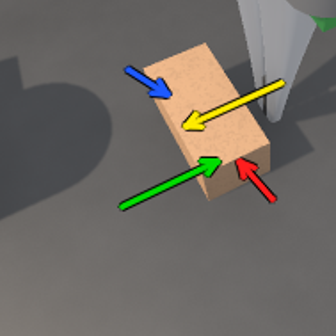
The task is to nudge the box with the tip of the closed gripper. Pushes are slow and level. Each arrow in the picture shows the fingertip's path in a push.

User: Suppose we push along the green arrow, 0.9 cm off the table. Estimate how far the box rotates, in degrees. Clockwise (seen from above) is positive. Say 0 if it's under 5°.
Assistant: -18
